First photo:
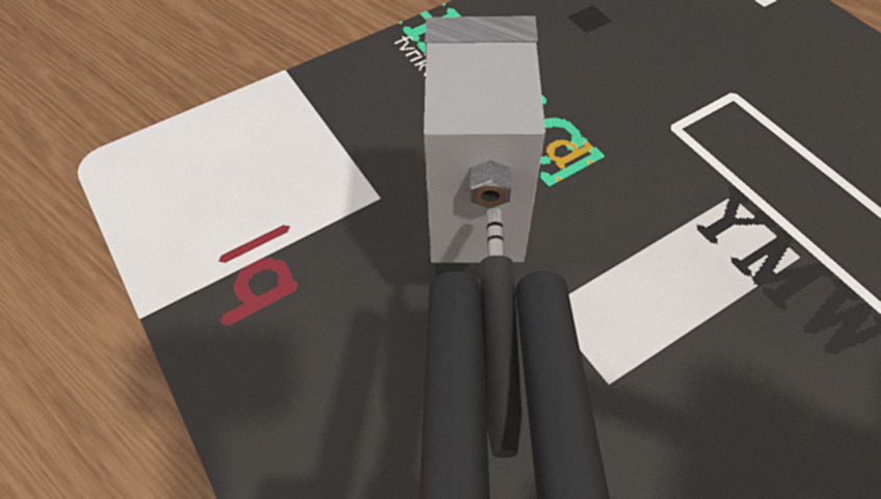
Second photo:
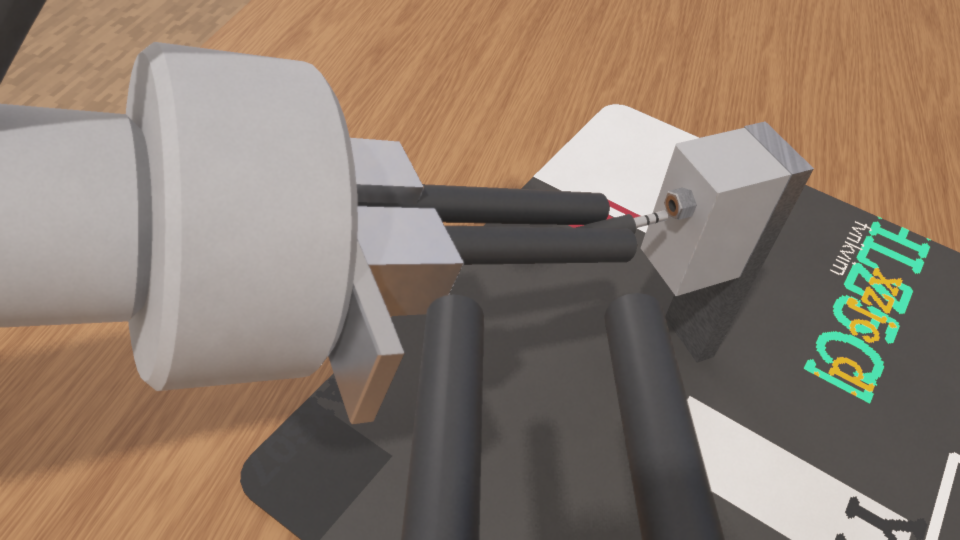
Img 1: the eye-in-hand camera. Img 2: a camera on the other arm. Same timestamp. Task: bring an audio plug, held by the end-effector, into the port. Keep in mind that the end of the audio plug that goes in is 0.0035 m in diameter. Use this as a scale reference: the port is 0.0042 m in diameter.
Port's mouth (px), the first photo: x=490, y=195
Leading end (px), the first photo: x=494, y=210
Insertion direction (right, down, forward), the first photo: [0.01, -0.84, 0.55]
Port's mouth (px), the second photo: x=672, y=205
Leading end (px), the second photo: x=666, y=215
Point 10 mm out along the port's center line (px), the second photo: x=646, y=212
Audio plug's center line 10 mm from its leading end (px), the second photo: x=640, y=221
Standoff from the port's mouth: 2.0 mm
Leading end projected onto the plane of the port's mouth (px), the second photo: x=671, y=213
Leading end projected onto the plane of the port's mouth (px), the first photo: x=493, y=203
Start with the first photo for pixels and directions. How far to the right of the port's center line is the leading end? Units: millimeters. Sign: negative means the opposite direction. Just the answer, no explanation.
0.7
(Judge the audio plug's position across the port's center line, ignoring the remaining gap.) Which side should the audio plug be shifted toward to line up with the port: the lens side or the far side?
the lens side
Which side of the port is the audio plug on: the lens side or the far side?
the far side
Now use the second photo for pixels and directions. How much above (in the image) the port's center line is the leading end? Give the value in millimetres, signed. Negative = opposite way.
-2.5
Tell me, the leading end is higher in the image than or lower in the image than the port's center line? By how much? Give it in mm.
Lower, 2.5 mm
